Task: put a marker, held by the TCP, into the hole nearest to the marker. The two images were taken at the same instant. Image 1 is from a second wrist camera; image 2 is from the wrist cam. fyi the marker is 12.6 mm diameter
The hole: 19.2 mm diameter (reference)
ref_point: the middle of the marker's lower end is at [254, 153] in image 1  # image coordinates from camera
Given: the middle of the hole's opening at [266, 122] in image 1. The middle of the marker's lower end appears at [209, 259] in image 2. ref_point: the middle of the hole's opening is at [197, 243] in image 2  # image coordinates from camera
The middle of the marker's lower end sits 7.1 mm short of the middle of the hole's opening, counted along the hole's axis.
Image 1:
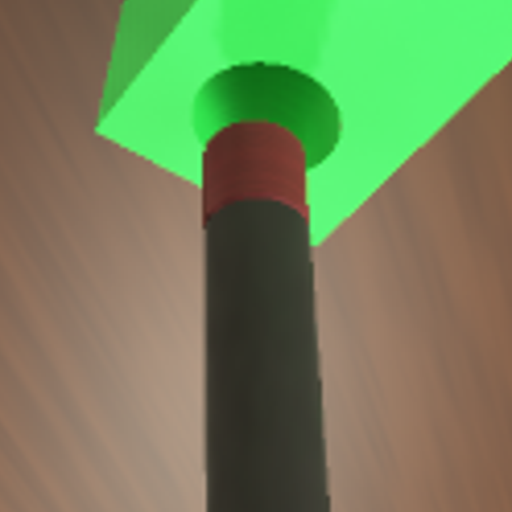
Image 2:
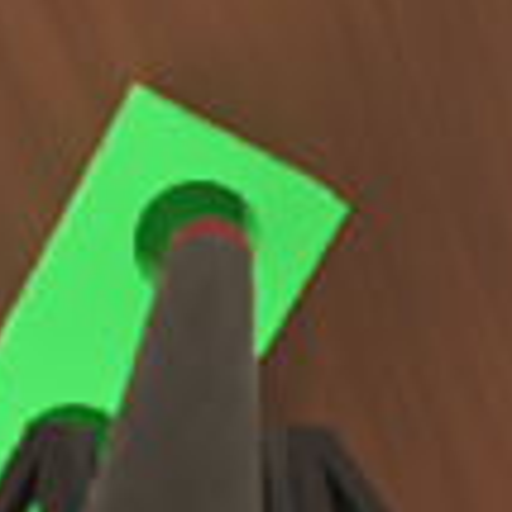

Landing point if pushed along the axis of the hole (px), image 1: [258, 115]
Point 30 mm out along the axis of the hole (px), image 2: [214, 288]
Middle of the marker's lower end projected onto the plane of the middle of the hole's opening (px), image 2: [205, 250]
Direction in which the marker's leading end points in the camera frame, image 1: [-0.10, -0.80, 0.59]
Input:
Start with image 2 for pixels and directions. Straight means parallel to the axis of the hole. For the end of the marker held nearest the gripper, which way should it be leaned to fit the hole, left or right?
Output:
right
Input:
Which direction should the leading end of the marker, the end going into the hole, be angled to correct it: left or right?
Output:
left
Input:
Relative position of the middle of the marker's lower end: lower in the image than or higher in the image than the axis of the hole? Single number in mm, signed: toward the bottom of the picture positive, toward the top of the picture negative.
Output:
1.0
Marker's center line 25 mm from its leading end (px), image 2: [203, 299]
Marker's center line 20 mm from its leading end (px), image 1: [258, 272]
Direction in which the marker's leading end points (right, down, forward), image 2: [0.11, -0.25, 0.96]
